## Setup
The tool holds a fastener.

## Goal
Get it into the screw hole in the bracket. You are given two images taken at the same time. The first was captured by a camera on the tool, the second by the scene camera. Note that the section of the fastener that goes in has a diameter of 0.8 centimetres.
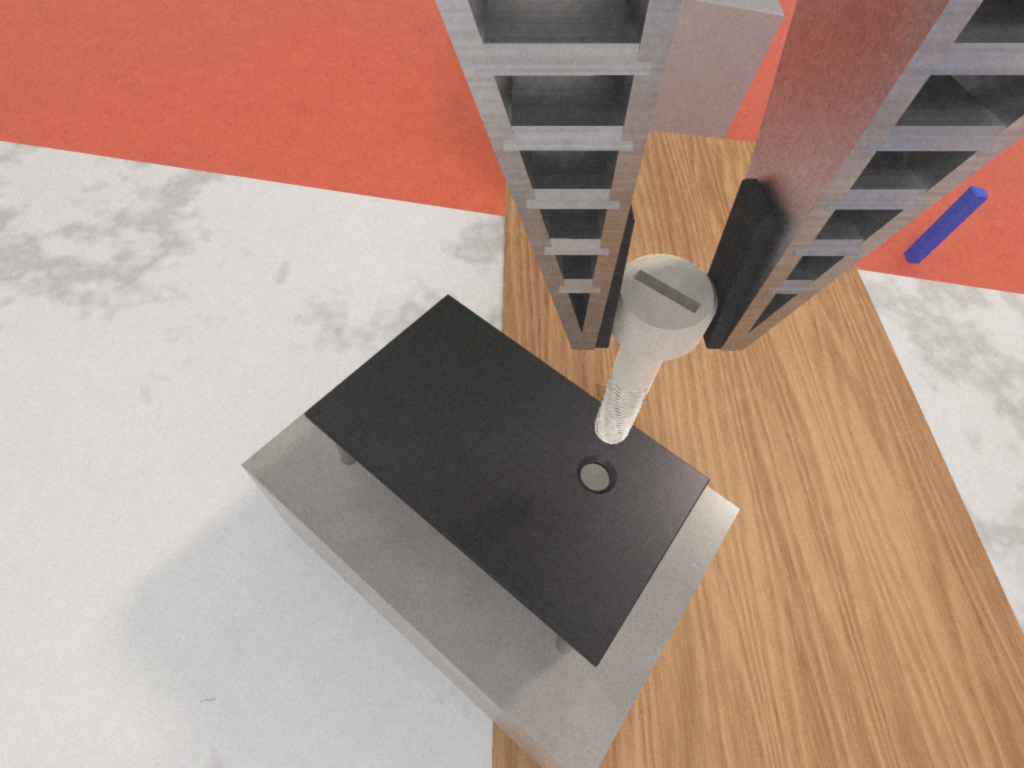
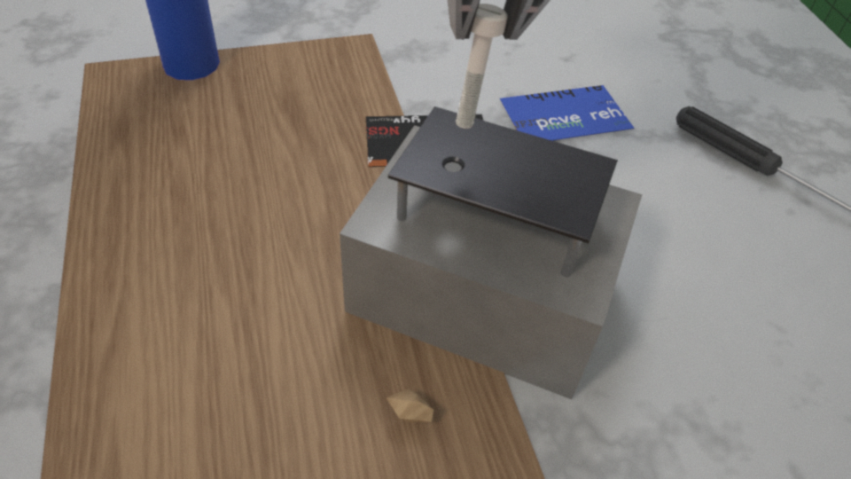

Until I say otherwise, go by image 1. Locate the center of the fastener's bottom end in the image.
(611, 428)

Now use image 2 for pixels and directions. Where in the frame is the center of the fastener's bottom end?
(464, 123)

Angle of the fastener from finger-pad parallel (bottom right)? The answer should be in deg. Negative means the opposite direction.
0.0

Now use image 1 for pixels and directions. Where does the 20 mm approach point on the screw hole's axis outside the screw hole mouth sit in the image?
(617, 442)

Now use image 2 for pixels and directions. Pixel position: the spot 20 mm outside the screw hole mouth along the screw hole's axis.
(456, 130)

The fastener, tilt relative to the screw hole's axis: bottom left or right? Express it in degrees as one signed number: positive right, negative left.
-4.9

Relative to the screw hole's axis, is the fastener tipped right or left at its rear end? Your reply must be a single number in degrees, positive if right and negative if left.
4.9

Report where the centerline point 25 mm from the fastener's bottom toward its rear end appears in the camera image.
(475, 73)

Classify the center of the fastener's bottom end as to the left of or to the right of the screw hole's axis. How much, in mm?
3.0 mm right

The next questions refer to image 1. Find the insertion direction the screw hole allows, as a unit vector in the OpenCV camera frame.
[-0.11, 0.54, 0.84]

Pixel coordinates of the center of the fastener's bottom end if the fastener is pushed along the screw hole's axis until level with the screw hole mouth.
(586, 469)

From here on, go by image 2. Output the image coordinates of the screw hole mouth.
(453, 164)

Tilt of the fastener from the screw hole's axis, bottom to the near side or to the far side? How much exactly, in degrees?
6.6 deg to the near side

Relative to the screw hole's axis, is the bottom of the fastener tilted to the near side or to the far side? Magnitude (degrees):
6.6 deg to the near side

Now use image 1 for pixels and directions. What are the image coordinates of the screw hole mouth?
(596, 474)

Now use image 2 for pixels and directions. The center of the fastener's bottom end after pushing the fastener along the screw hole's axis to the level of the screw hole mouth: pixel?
(459, 165)
